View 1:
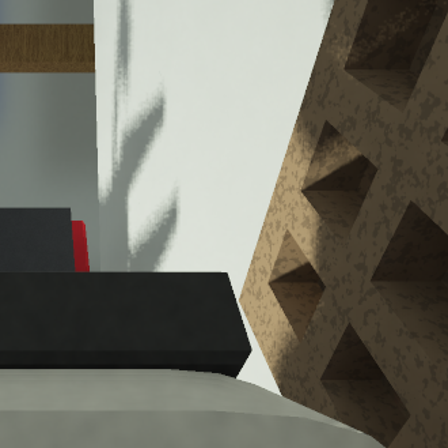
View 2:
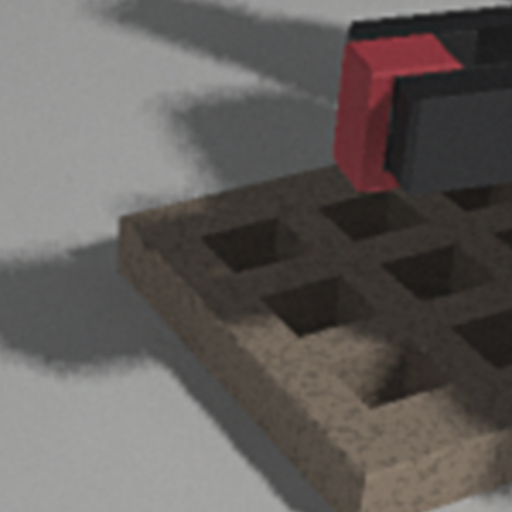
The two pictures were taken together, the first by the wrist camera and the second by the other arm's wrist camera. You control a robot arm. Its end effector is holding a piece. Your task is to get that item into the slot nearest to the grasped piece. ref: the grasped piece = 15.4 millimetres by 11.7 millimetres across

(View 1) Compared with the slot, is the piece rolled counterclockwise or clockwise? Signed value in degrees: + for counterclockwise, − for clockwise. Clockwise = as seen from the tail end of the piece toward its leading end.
-10.5
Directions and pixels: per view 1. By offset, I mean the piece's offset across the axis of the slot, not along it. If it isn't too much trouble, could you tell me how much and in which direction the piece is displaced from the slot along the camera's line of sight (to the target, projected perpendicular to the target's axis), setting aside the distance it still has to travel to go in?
5 mm away from the camera
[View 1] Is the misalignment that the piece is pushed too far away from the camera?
Yes
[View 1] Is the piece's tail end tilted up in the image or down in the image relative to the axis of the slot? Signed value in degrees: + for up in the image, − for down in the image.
0.0
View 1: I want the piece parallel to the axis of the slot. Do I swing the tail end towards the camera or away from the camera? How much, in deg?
0.0°
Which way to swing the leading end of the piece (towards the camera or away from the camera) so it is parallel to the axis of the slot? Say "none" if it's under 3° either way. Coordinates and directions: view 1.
none
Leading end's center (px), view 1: [85, 264]
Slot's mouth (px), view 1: [293, 284]
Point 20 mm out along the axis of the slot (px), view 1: [198, 284]
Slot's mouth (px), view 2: [390, 373]
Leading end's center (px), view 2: [387, 172]
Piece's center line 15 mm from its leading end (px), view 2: [398, 88]
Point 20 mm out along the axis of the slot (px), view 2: [403, 281]
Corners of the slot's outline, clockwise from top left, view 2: [324, 364], [409, 339], [456, 382], [369, 409]
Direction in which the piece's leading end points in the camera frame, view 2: [-0.04, 0.76, 0.65]
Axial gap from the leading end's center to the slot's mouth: 43 mm
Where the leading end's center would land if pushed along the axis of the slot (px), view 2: [360, 381]
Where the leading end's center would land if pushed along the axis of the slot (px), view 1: [282, 264]
